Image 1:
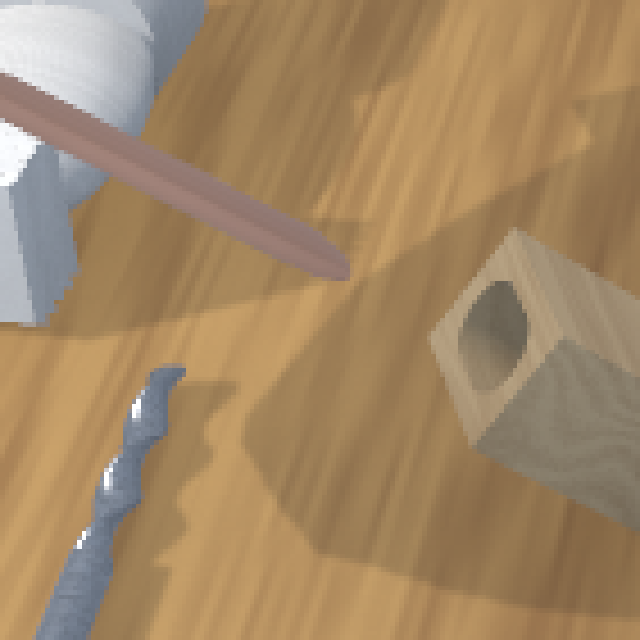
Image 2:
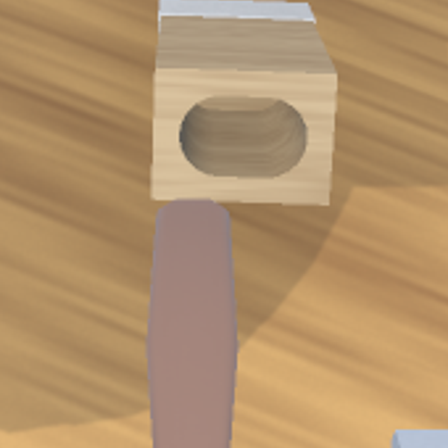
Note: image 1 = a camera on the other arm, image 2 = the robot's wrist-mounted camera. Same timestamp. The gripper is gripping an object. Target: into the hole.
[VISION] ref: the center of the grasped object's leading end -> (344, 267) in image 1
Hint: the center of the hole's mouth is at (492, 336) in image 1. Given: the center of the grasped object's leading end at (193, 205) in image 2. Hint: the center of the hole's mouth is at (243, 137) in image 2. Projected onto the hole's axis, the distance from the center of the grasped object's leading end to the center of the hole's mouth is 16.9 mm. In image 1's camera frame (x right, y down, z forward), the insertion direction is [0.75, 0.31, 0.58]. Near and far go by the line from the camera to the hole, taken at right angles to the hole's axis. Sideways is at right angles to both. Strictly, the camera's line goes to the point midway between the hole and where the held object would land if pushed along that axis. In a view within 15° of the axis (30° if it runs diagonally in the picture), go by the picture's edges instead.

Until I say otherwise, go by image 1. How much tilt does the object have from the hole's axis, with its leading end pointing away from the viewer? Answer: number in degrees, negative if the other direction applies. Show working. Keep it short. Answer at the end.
If it were straight, the object would be seen about 64° from end-on
It's seen about 65° from end-on
Its back end leans 65 - 64 = 1° away from the viewer, so its leading end points toward the viewer
=> -1
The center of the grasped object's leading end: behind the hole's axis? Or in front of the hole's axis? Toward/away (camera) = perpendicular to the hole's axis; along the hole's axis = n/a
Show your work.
Image 1: leading end at (344, 267), hole at (492, 336)
Image 2: leading end at (193, 205), hole at (243, 137)
Let g be the gap along the axis, d the offset away from image 1's camera, and s the offset downward in image 1
s ≈ 1.1 mm
In image 1 it looks 18.2 mm out along the axis: 0.87 g + 0.5 d = 18.2
In image 2 it looks -6.7 mm across the axis (right is positive): -0.98 d + 0.2 s = -6.7
Solving: g = 16.9 mm, d = 7.1 mm
=> Behind
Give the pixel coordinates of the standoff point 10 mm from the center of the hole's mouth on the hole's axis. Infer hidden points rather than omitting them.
(423, 299)
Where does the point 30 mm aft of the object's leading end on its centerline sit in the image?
(109, 149)
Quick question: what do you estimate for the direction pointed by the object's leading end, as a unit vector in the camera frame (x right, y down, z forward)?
[0.77, 0.29, 0.57]
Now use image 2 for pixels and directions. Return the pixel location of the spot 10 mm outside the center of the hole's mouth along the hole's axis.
(246, 159)
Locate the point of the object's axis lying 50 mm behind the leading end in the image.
(191, 407)
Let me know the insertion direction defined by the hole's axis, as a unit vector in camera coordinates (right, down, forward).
[-0.04, -0.37, 0.93]
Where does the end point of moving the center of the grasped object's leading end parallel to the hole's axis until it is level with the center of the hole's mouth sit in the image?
(192, 164)
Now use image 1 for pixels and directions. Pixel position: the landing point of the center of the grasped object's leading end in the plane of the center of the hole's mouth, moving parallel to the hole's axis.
(461, 330)
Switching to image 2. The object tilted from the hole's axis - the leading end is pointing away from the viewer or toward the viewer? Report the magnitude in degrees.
Toward, 1°
